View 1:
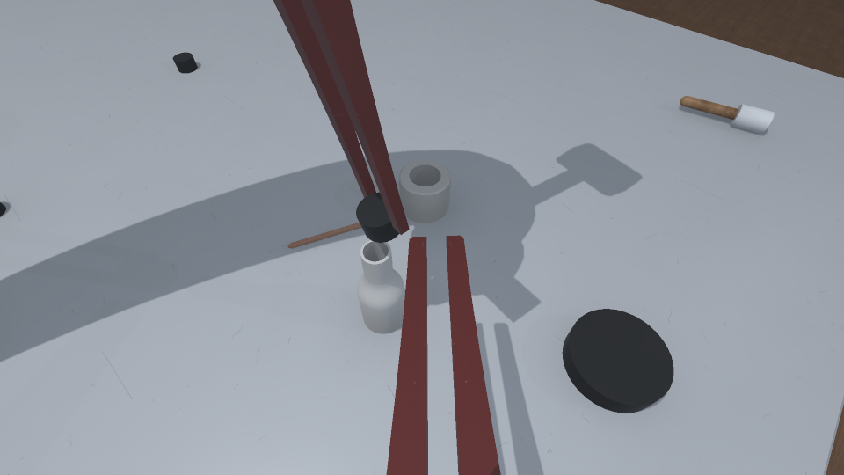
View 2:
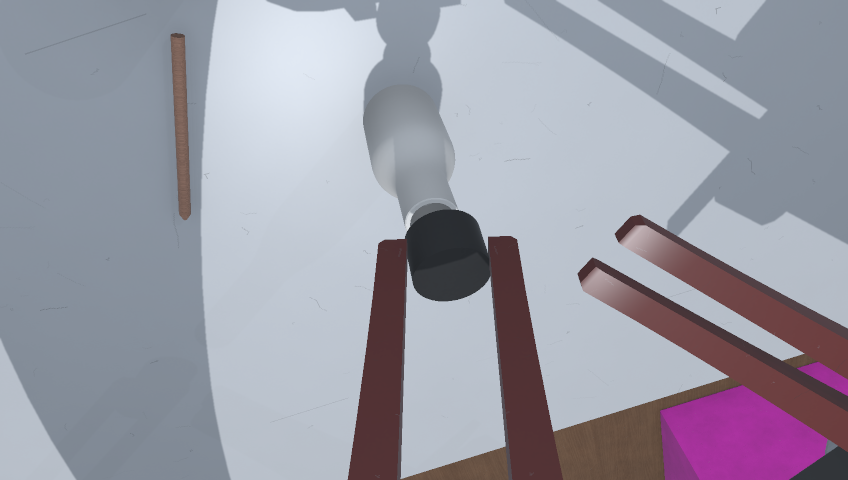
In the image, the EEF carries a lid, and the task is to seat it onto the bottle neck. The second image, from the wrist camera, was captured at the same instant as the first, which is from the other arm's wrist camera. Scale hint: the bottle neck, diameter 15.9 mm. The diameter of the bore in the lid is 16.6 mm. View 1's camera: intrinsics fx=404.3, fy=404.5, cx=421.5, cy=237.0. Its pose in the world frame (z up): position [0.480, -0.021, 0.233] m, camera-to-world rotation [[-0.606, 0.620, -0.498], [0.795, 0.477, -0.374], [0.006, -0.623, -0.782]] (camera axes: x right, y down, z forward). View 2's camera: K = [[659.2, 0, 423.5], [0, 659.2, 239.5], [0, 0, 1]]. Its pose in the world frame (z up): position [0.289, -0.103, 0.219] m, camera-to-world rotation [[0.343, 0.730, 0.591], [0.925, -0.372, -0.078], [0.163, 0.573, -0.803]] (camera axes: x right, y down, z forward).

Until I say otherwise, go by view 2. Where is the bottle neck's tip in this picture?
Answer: (433, 222)

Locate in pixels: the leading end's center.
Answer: (442, 236)

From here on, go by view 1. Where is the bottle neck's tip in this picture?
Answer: (375, 251)

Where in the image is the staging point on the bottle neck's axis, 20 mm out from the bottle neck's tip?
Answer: (372, 225)

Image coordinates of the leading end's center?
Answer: (383, 225)

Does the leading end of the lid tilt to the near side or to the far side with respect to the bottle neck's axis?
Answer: Far side

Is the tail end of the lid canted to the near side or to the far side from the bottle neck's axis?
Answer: Near side

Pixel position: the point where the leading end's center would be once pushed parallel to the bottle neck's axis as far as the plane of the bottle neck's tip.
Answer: (385, 245)

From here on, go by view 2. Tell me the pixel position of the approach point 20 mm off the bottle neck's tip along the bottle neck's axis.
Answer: (446, 265)

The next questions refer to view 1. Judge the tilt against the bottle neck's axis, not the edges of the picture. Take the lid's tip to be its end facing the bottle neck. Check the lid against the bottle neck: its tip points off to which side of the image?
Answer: Right

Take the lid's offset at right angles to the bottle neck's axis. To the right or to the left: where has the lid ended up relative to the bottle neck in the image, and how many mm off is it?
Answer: To the right, 5.5 mm

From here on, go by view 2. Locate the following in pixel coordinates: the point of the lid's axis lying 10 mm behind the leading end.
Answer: (449, 265)

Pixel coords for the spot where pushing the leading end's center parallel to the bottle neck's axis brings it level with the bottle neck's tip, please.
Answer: (431, 204)

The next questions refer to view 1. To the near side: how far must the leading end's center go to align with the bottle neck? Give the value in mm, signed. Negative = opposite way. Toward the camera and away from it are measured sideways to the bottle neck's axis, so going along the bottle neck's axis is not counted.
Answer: 2.8

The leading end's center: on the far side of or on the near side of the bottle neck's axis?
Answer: Far side
